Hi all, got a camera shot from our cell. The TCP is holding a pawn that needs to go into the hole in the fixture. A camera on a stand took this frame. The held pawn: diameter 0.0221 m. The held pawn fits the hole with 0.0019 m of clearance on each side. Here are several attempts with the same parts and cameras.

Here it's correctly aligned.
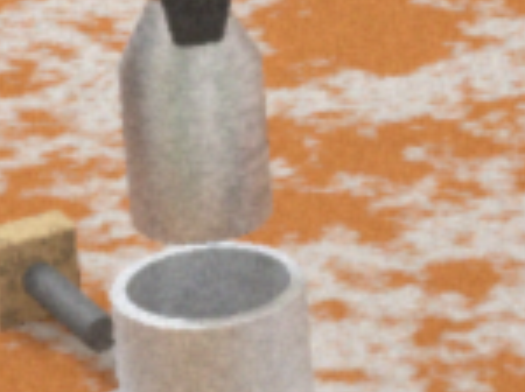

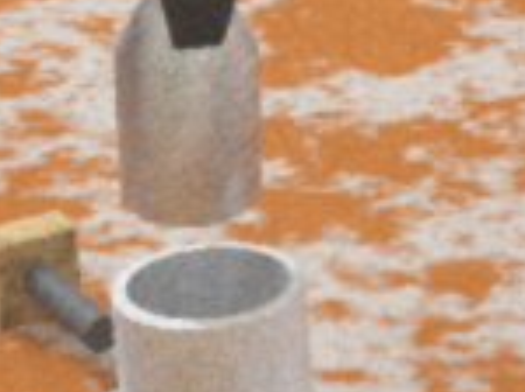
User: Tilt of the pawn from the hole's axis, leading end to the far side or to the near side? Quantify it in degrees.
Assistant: 9 degrees to the far side

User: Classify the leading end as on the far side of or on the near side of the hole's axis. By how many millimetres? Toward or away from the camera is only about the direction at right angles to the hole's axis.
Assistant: 3.5 mm to the far side

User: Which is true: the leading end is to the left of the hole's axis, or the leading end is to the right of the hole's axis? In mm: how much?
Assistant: 1.4 mm left
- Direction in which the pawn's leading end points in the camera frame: [0.01, 0.92, 0.39]

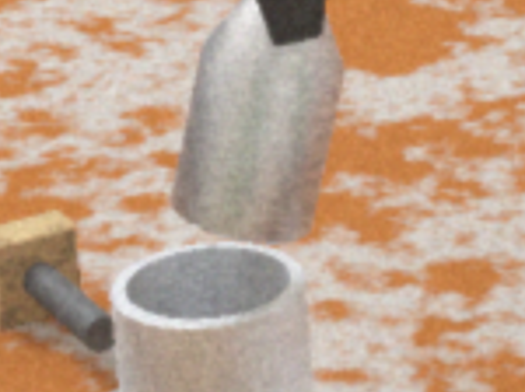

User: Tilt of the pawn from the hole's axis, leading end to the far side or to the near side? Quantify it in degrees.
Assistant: 3 degrees to the near side

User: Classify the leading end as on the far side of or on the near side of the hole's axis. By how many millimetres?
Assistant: 5.2 mm to the near side

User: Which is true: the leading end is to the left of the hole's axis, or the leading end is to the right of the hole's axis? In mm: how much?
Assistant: 5.8 mm right
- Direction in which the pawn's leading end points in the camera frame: [-0.20, 0.97, 0.16]

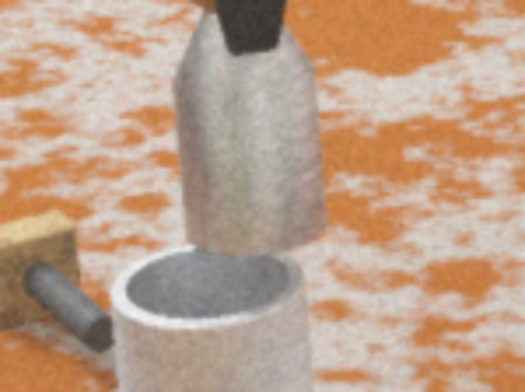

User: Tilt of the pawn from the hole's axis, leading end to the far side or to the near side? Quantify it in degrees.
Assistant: 3 degrees to the near side

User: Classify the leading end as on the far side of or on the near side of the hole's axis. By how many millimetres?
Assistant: 1.5 mm to the far side

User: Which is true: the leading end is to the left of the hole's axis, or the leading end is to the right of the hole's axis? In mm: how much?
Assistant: 8.2 mm right
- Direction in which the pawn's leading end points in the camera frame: [0.08, 0.98, 0.18]

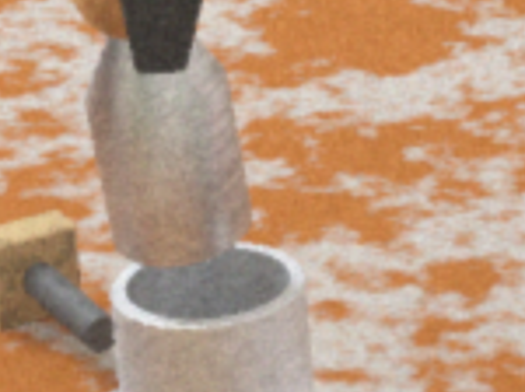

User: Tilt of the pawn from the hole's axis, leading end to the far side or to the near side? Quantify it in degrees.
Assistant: 8 degrees to the far side

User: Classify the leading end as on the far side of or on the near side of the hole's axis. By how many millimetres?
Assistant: 2.2 mm to the far side

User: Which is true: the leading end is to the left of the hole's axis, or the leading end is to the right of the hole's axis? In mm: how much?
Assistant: 3.1 mm left
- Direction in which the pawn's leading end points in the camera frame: [0.15, 0.91, 0.38]

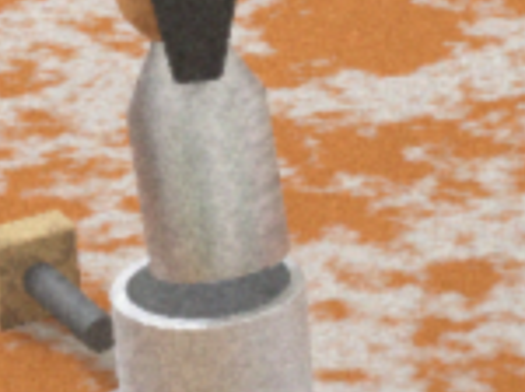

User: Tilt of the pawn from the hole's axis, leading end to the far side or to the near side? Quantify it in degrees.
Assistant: 7 degrees to the near side

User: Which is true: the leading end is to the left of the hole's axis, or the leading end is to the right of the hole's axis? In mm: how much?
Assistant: 2.3 mm right
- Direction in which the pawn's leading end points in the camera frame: [0.15, 0.98, 0.11]

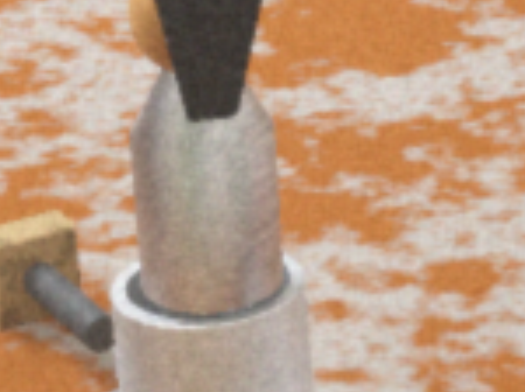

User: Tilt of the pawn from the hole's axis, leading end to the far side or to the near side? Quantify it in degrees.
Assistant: 2 degrees to the far side

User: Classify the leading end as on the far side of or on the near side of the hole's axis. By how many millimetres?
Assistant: 2.7 mm to the near side

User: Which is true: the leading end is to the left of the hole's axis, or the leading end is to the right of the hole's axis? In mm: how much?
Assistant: 0.7 mm right
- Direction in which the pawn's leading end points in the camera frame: [0.05, 0.96, 0.27]

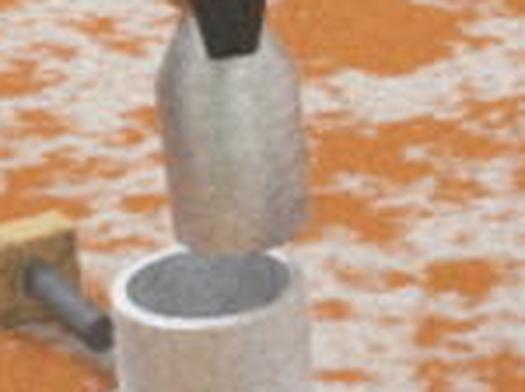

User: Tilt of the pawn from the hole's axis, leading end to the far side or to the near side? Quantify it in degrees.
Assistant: 0 degrees

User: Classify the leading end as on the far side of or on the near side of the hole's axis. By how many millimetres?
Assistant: 0.9 mm to the far side

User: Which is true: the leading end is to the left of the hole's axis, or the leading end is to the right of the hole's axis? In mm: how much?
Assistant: 6.2 mm right
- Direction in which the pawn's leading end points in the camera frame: [0.10, 0.96, 0.24]
